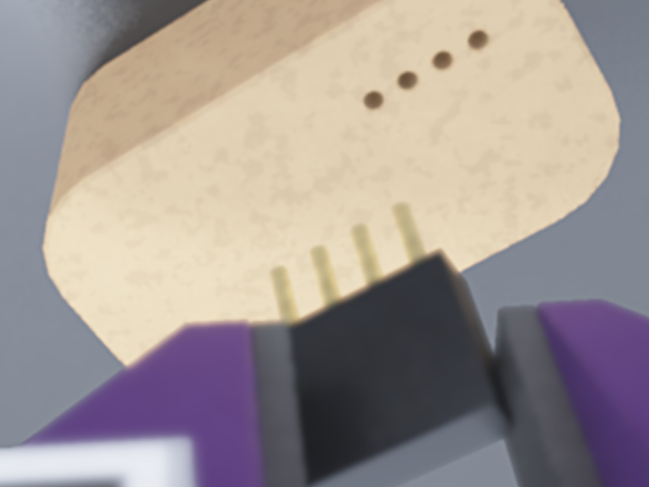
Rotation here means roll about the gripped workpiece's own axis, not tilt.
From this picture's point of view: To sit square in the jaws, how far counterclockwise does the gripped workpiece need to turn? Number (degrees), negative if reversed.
-29
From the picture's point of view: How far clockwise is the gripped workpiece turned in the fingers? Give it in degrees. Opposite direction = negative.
-29
